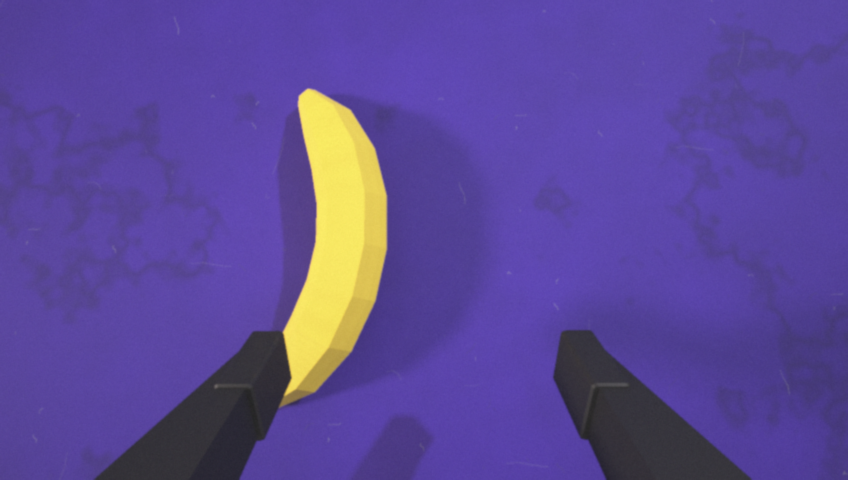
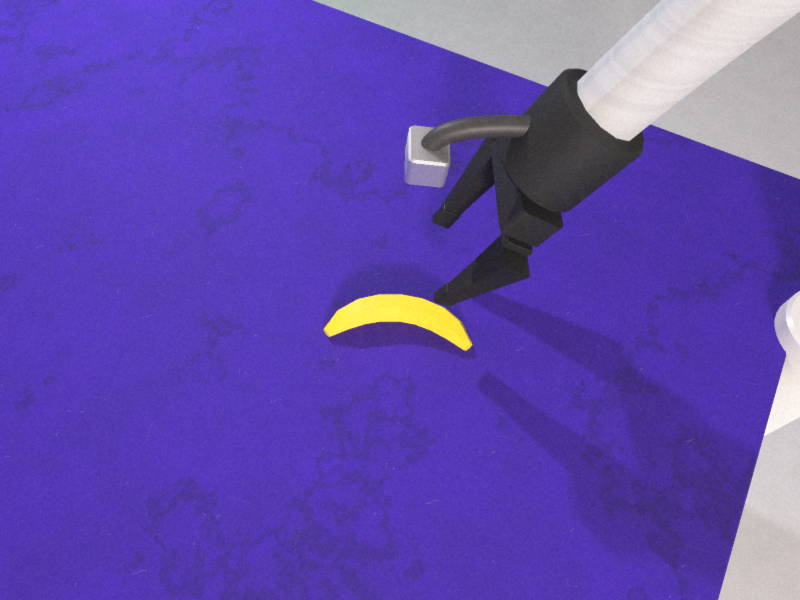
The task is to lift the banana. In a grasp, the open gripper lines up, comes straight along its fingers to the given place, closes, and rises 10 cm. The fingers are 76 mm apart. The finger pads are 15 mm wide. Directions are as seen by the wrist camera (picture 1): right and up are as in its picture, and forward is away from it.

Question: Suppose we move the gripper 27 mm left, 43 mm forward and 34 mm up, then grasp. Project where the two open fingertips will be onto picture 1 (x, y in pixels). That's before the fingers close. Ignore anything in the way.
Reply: (260, 238) and (449, 238)

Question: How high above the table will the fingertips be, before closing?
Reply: 11 mm

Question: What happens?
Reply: It's held firmly, and lifts cleanly.

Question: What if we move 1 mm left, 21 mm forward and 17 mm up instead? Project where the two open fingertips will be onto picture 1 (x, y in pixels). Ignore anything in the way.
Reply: (308, 286) and (530, 286)
